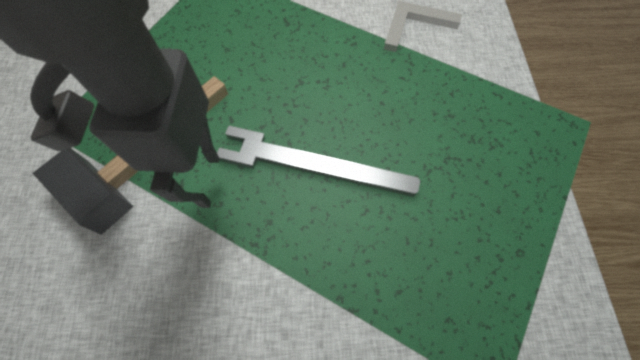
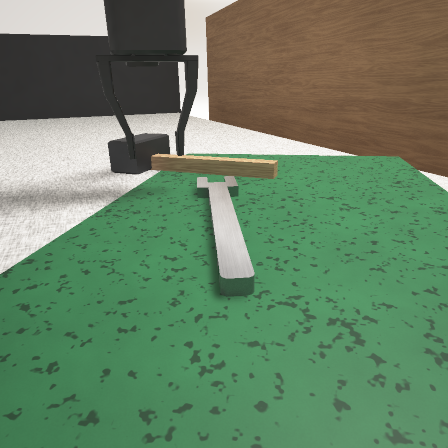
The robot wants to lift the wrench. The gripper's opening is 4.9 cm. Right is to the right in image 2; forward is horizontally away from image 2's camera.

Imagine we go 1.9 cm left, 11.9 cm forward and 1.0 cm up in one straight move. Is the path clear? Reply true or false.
true
